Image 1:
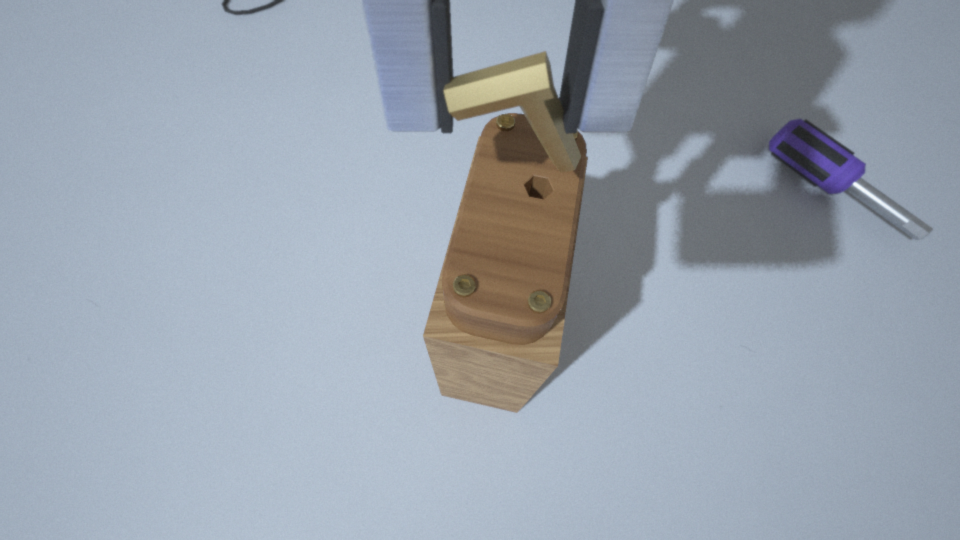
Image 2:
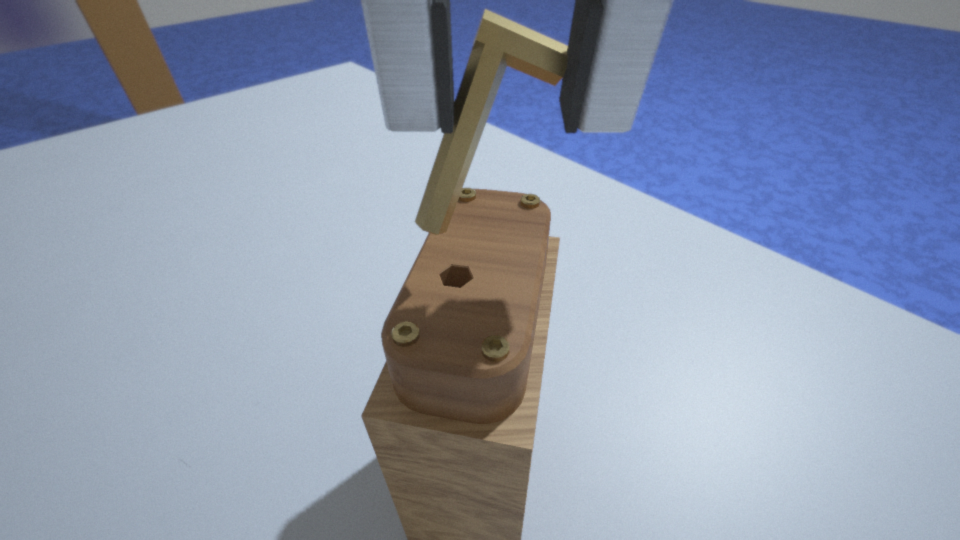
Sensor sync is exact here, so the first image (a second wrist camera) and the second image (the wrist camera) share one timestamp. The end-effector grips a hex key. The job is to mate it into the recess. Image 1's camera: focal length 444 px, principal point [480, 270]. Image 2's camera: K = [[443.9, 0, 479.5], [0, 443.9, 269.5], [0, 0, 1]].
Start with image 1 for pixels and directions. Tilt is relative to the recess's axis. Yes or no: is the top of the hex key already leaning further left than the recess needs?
yes
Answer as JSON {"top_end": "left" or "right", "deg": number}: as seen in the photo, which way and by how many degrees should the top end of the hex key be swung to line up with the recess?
{"top_end": "right", "deg": 16}
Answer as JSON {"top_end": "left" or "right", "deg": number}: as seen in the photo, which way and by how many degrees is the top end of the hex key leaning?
{"top_end": "left", "deg": 16}
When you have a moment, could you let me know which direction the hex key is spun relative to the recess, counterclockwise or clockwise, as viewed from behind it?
Counterclockwise
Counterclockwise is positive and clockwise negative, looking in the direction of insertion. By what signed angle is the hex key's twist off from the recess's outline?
+13°
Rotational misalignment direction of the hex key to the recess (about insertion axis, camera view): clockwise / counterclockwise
counterclockwise
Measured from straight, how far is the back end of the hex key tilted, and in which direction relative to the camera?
24°, toward the camera
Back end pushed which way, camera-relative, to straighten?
Away from the camera.
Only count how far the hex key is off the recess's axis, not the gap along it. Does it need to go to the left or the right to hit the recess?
left
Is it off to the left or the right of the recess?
right
